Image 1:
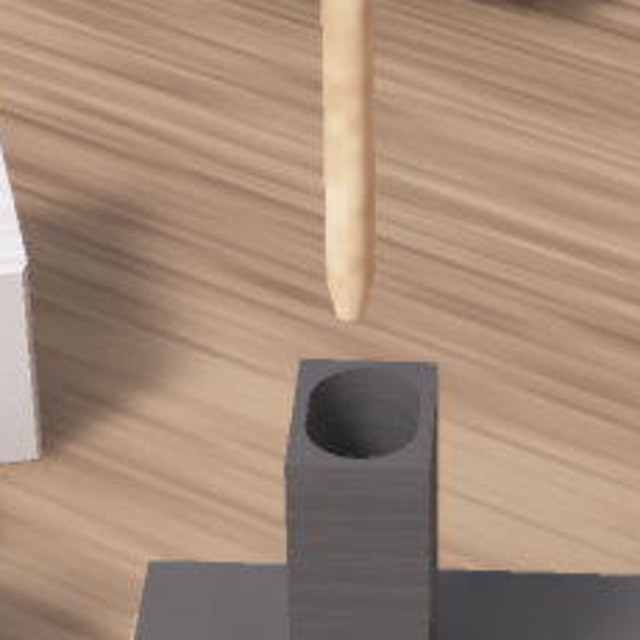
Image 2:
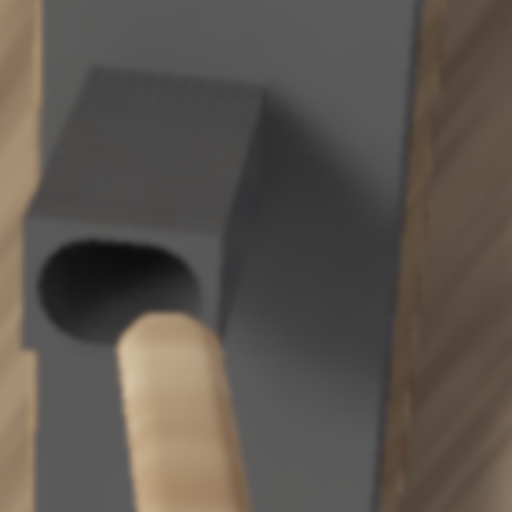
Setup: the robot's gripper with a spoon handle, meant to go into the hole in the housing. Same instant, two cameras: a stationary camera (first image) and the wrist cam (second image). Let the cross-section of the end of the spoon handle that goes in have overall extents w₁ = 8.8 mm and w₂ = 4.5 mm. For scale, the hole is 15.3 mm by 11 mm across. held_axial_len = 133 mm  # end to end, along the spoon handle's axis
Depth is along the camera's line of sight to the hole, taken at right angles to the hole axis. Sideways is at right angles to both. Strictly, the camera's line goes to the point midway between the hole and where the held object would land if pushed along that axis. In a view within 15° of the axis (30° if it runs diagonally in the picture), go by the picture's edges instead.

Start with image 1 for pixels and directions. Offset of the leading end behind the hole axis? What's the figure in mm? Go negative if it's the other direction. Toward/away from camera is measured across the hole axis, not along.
5.6
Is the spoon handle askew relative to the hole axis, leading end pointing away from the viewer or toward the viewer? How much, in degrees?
toward, 12 degrees
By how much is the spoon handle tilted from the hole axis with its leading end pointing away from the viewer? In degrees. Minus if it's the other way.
-12
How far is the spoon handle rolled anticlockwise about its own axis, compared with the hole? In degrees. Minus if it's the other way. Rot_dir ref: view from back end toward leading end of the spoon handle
0
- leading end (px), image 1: (352, 310)
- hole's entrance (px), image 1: (363, 412)
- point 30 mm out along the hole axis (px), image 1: (359, 148)
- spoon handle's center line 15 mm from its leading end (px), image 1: (350, 164)
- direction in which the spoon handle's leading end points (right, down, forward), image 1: [0.00, 0.92, 0.39]
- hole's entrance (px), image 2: (120, 294)
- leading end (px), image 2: (166, 328)
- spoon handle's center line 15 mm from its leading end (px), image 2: (179, 408)
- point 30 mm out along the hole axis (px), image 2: (62, 455)
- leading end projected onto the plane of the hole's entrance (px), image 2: (179, 287)
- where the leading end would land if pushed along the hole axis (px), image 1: (353, 380)
